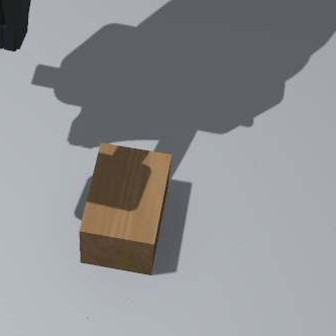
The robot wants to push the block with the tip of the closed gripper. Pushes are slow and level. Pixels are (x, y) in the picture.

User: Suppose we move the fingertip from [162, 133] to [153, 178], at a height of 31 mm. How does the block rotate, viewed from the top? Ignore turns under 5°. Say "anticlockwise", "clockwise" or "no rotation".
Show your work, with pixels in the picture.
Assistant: In the picture, it goes mostly down.
The center of mass is at [125, 208]. Projected to the push's height, it's at [126, 200].
The push's line passes right of the center of mass.
Pushing down, right of the center of mass, turns it clockwise.
Answer: clockwise
